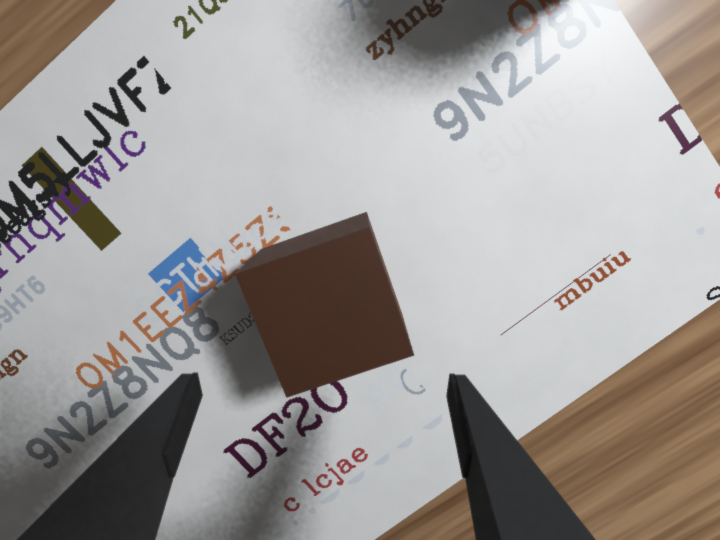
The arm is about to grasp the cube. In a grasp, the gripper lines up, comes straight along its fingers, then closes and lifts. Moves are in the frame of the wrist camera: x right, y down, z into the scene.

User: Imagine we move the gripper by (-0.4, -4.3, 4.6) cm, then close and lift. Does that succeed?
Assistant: Yes
